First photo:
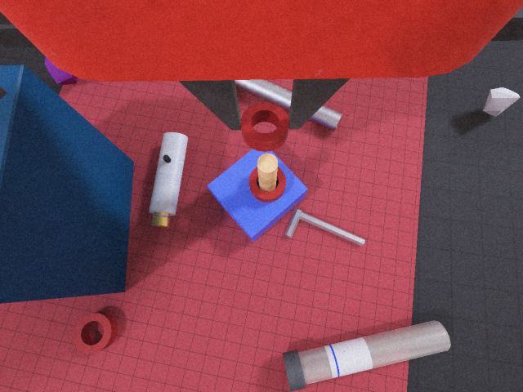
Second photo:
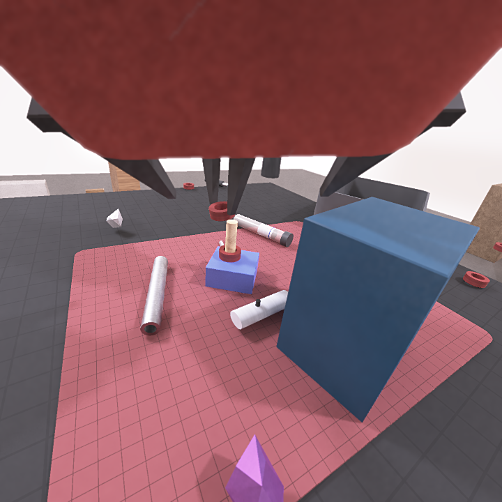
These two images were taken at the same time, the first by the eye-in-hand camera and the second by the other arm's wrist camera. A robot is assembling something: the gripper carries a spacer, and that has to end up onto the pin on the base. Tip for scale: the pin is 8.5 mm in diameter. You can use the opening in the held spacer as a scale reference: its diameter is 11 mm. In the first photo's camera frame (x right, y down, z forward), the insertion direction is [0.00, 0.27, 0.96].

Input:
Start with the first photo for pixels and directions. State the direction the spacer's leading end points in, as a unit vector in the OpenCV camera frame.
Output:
[-0.01, 0.44, 0.90]

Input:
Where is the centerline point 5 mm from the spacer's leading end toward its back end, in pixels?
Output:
(264, 124)

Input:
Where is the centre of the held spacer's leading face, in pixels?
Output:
(264, 132)

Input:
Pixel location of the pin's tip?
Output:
(267, 162)

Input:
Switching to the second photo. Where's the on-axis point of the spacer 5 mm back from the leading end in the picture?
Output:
(221, 209)

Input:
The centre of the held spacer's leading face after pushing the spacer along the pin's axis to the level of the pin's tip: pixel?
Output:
(222, 224)

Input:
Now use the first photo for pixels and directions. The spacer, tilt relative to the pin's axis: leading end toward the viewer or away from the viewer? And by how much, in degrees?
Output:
toward, 10.6°

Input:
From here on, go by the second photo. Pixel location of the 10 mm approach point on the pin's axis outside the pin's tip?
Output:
(232, 209)

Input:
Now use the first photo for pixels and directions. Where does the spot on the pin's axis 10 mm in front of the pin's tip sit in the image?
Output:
(267, 153)

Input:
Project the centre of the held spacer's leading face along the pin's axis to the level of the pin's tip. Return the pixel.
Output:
(265, 140)

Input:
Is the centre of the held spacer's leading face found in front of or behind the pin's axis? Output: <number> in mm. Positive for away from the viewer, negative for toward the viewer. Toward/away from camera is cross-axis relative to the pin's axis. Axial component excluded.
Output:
+9.9

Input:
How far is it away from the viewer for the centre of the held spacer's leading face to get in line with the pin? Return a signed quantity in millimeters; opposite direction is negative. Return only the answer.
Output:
-9.9

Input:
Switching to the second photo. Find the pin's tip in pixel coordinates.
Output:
(232, 221)

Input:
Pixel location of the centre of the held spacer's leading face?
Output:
(222, 215)
